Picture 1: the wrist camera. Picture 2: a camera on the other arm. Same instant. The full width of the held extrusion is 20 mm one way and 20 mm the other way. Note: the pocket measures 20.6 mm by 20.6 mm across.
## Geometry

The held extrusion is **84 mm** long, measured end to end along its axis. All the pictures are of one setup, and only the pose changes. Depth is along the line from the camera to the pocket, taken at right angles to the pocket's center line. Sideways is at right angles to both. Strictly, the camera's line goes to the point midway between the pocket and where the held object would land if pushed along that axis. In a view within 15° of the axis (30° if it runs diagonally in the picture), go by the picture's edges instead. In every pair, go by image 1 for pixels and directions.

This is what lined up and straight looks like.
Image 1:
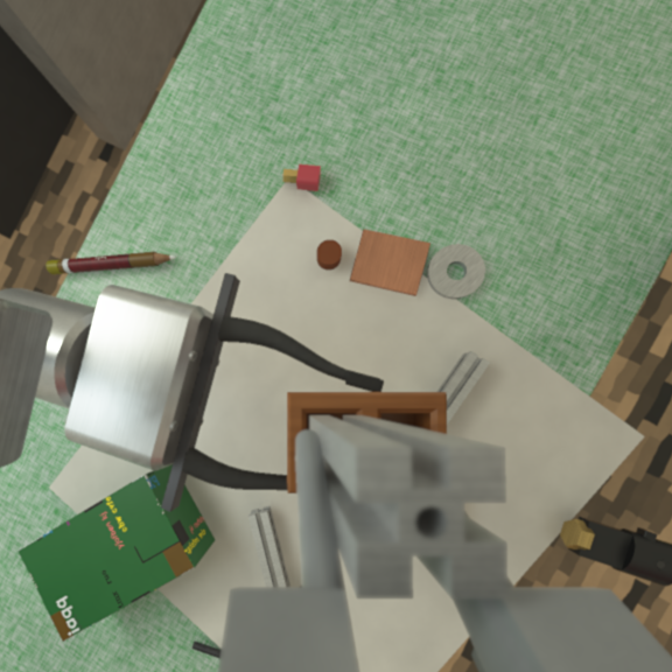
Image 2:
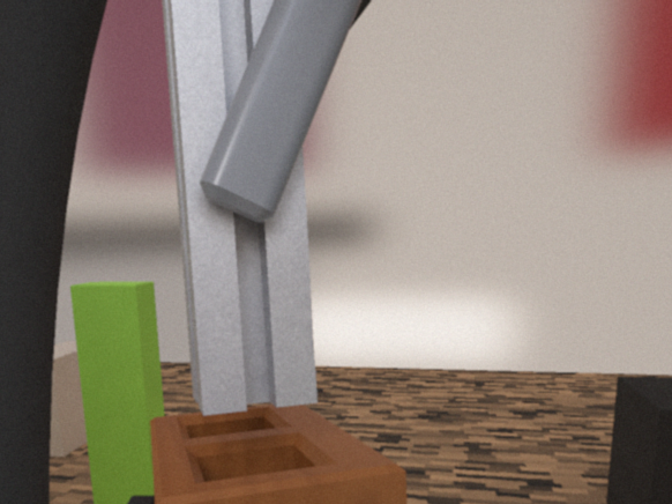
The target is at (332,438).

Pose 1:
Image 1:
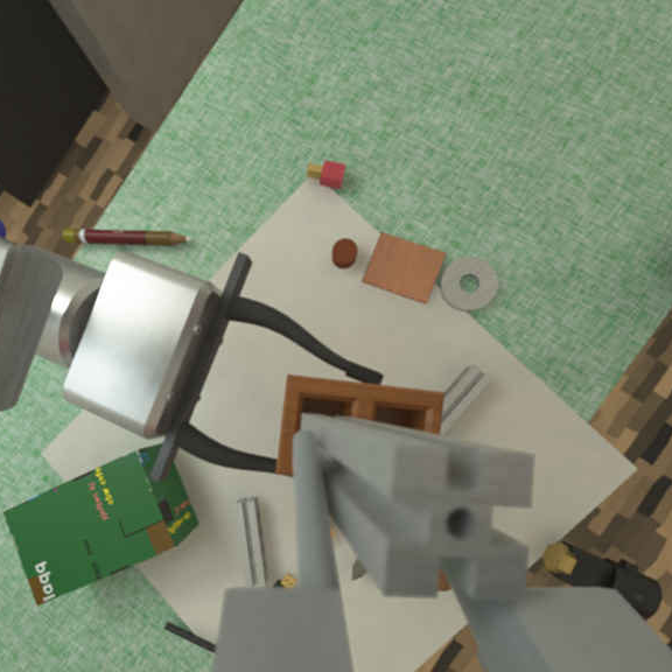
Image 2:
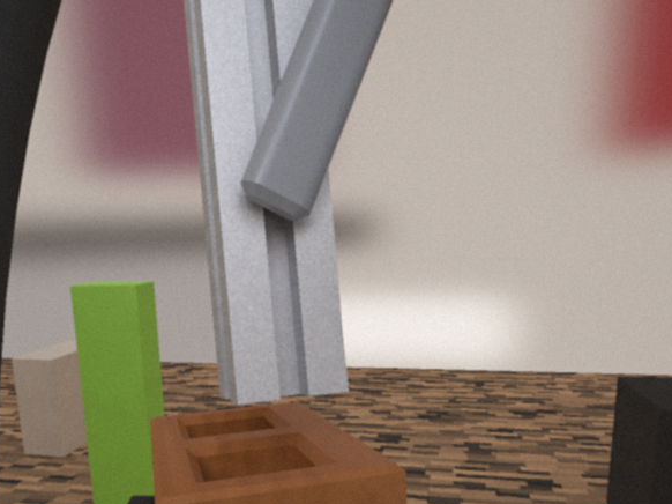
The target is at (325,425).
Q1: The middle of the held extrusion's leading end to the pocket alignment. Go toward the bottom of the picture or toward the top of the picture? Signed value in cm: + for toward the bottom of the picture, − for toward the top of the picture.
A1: -0.54
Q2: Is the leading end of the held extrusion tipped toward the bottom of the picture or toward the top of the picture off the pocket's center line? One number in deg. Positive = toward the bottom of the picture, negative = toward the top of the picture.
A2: 0
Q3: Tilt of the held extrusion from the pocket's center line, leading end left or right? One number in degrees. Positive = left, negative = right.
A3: 5

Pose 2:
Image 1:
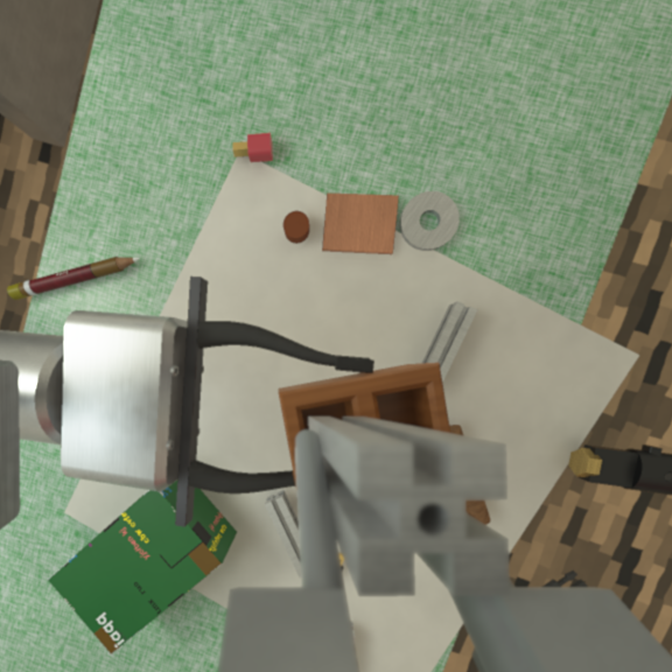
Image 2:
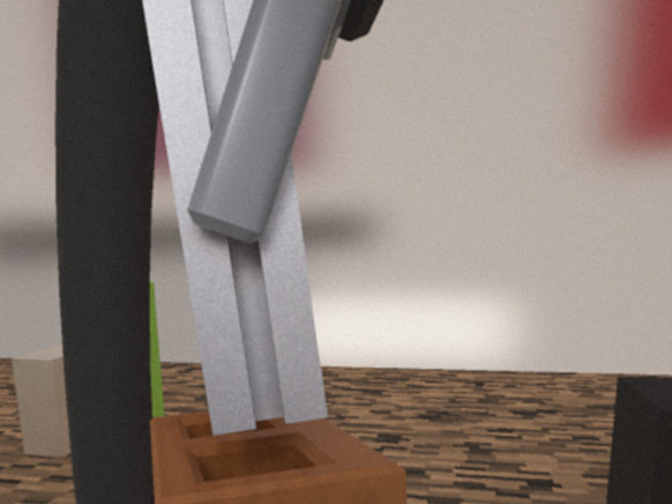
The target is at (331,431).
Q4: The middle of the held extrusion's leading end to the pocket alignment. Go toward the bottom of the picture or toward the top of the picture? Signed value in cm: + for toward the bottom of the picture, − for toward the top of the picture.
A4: -0.32
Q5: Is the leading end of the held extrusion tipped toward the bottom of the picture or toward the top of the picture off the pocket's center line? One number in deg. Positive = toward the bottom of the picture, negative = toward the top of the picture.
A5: 5
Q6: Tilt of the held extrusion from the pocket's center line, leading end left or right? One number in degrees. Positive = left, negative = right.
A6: 0

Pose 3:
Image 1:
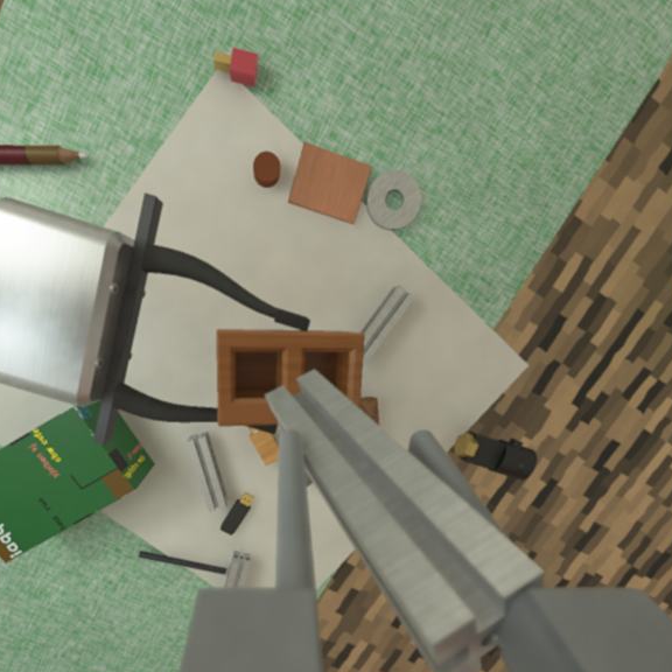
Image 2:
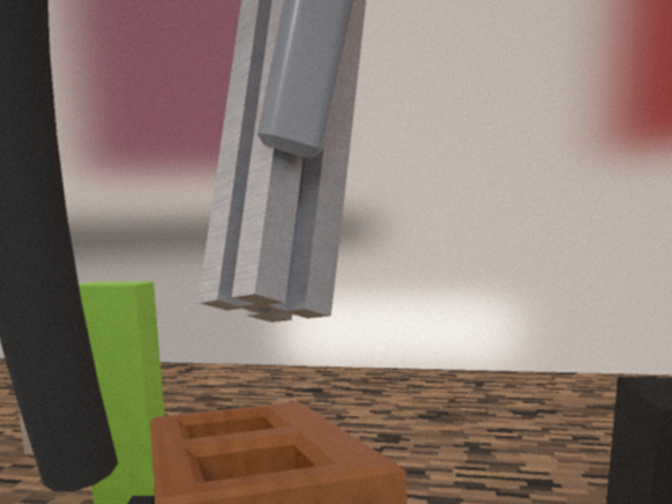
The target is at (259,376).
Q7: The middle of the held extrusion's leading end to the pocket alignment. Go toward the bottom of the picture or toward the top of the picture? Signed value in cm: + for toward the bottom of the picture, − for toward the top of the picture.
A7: -0.63
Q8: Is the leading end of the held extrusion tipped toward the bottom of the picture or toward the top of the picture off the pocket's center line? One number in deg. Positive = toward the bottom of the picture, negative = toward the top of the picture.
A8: -13
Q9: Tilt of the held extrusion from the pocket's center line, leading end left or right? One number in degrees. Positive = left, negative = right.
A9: 10

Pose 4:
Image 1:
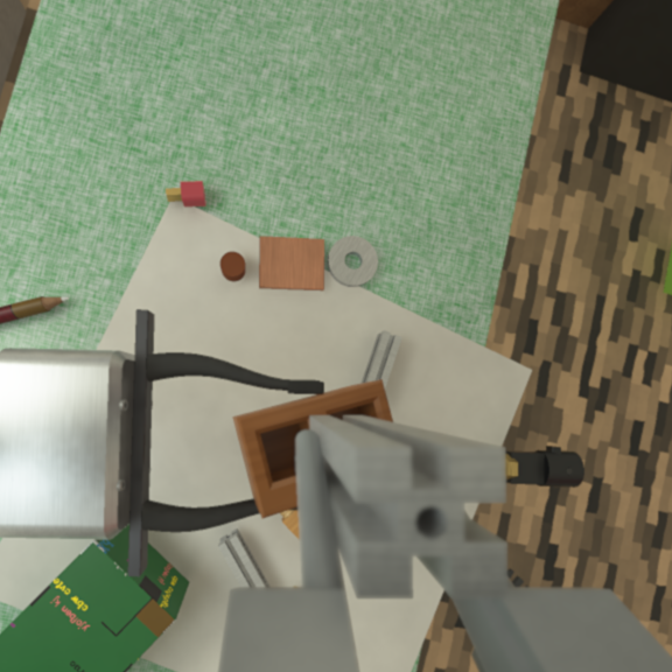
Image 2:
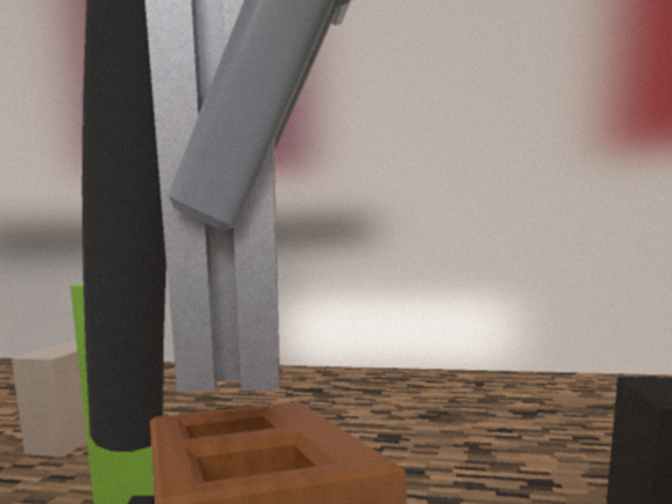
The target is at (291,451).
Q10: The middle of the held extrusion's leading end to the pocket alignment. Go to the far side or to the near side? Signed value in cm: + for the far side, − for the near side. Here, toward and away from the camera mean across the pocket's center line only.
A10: -1.17
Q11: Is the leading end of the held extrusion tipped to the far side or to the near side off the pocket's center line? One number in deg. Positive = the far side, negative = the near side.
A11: 9
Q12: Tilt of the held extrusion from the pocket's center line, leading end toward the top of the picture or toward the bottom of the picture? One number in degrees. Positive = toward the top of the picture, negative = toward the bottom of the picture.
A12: 6

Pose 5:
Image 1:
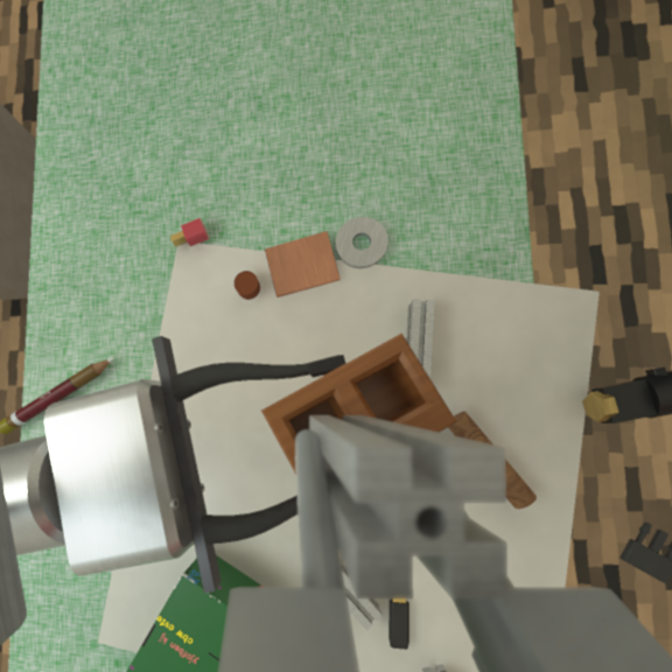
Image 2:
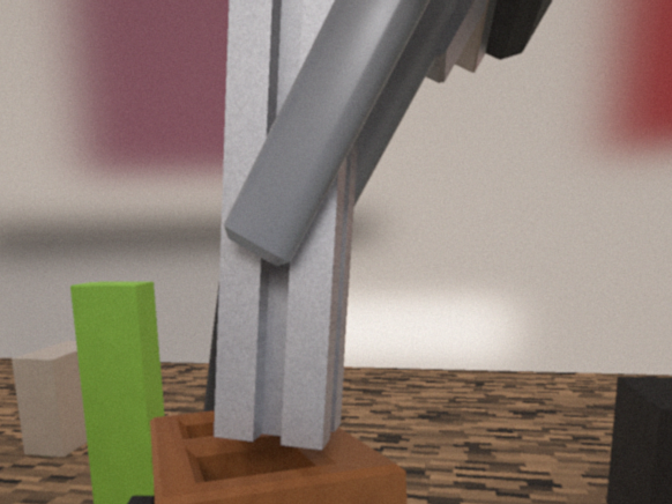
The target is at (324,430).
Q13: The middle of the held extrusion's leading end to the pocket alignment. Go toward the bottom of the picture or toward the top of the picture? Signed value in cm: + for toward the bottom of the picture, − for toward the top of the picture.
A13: -0.45
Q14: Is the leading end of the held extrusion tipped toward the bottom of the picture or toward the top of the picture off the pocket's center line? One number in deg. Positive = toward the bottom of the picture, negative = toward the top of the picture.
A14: -6
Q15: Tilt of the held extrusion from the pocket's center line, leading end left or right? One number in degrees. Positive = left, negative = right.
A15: 0
